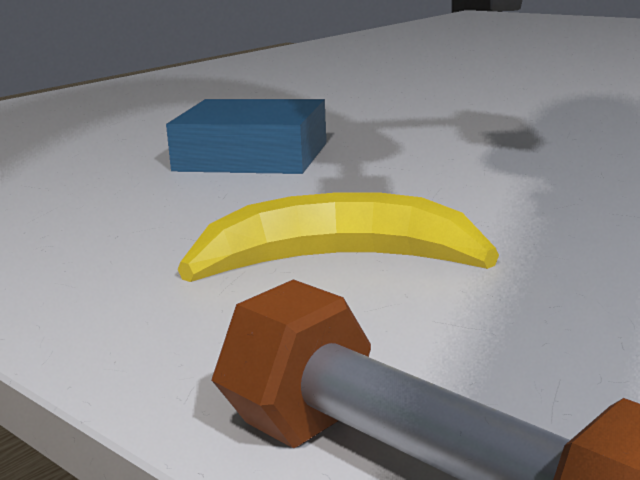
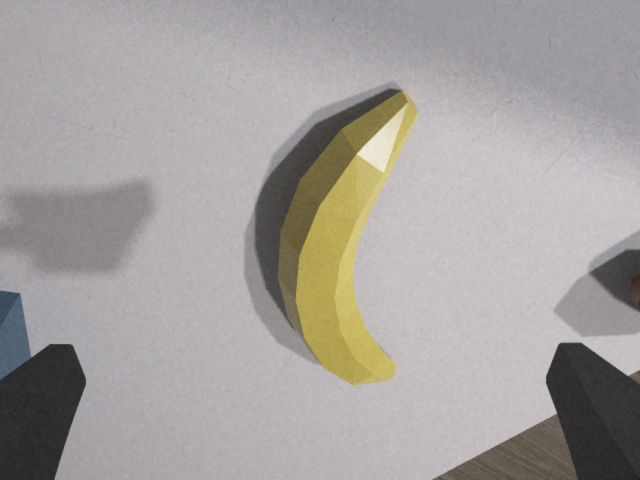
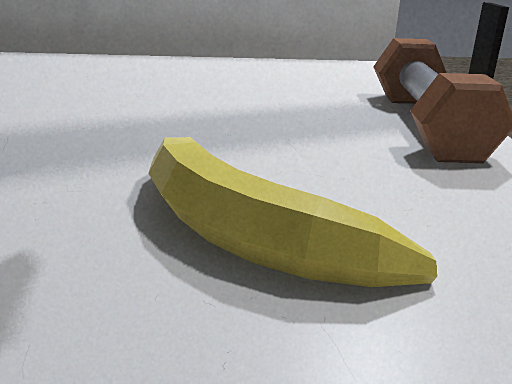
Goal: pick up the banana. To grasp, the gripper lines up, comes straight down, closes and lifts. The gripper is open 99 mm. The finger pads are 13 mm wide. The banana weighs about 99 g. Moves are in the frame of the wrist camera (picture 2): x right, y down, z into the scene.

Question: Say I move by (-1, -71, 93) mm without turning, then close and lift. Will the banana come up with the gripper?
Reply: No

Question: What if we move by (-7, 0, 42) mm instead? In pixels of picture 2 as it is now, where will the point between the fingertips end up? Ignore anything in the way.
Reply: (292, 329)

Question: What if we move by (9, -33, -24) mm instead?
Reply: (369, 192)

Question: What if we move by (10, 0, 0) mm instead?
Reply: (366, 361)

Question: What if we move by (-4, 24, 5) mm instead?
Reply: (297, 464)

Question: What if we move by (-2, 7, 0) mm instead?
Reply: (308, 394)

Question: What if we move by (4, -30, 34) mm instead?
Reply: (332, 221)

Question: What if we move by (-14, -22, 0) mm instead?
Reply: (251, 256)

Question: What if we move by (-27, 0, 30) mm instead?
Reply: (212, 337)
